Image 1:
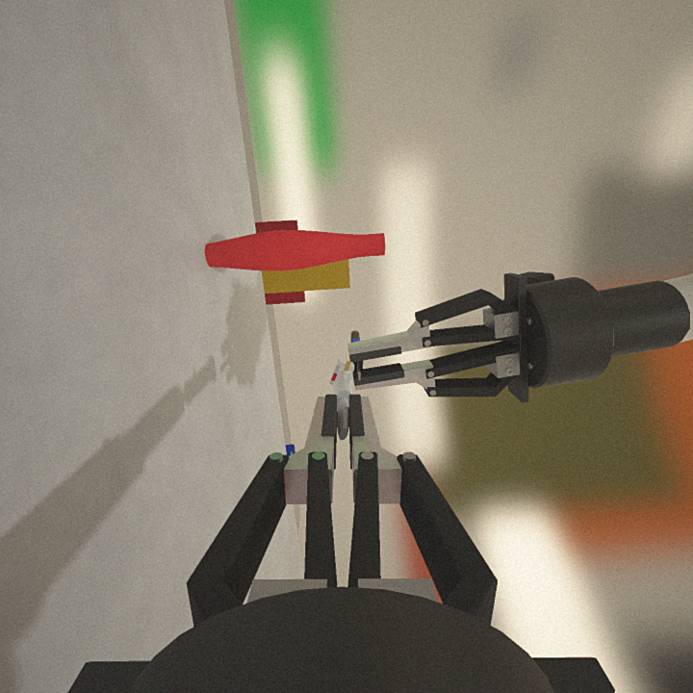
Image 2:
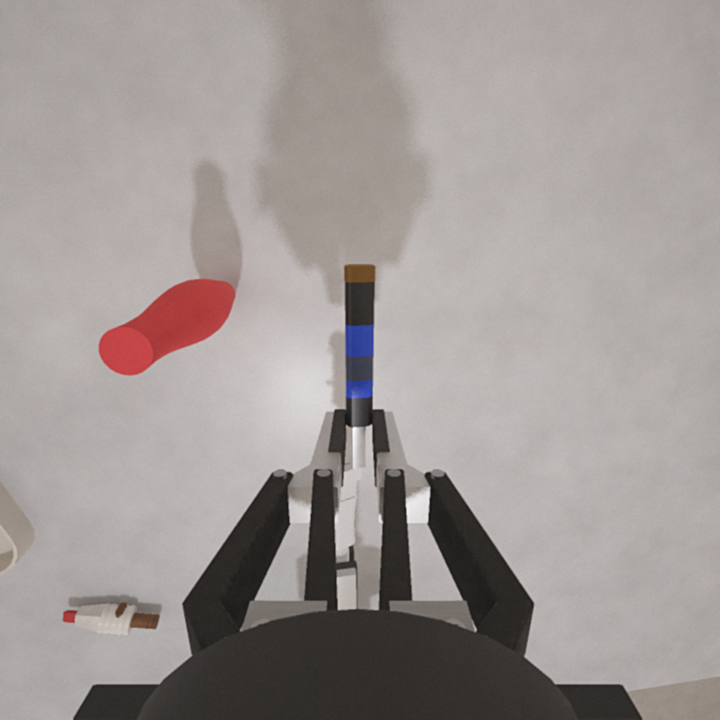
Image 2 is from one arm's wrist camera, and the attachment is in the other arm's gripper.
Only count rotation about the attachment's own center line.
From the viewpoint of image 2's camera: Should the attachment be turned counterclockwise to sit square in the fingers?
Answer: no
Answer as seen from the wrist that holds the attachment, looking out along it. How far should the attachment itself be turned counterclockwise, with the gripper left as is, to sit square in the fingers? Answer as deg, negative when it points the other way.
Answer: 22
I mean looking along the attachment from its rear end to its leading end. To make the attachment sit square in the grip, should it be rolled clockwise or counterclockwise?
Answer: counterclockwise
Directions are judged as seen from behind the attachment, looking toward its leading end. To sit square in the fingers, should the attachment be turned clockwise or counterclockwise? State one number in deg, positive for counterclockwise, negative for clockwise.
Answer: 22
